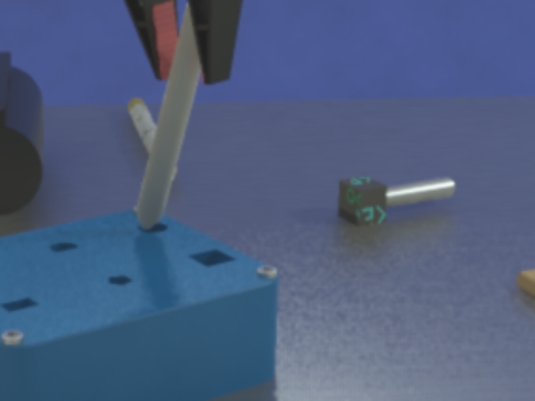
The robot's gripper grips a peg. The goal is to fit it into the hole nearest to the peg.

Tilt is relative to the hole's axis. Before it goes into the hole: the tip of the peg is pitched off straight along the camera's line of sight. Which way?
Away from the lens

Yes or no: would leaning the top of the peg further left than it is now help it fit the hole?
yes

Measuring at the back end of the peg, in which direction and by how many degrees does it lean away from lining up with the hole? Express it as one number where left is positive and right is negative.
-11.8°

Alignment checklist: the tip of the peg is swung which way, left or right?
left

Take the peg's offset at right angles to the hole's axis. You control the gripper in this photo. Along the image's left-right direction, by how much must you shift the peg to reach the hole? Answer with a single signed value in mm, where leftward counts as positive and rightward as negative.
-2.2 mm

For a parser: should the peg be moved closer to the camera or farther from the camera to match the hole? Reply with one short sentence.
It should be moved farther from the camera.

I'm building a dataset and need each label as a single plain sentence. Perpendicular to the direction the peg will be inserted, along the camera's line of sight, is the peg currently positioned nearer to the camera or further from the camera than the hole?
It is positioned nearer to the camera.
